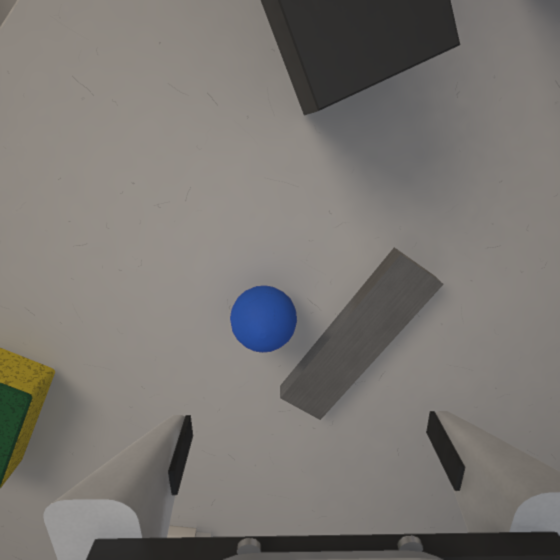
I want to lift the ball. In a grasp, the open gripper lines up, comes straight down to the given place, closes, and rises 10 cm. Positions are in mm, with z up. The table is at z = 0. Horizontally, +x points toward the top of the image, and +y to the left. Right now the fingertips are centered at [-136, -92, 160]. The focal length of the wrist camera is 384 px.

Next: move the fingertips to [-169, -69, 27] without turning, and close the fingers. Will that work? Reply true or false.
true

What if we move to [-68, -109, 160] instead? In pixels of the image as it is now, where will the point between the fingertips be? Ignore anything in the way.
[378, 225]

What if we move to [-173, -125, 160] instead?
[393, 498]

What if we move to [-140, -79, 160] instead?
[269, 431]

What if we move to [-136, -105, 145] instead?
[340, 393]
